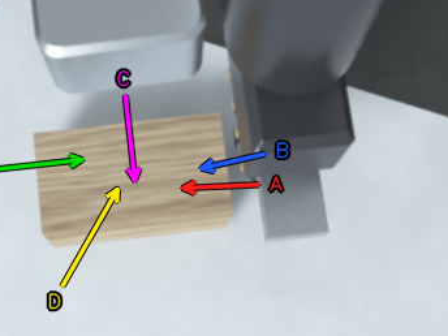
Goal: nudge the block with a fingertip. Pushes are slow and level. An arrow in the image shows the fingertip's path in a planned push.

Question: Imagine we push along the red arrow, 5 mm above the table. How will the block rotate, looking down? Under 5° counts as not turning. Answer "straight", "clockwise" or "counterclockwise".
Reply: straight
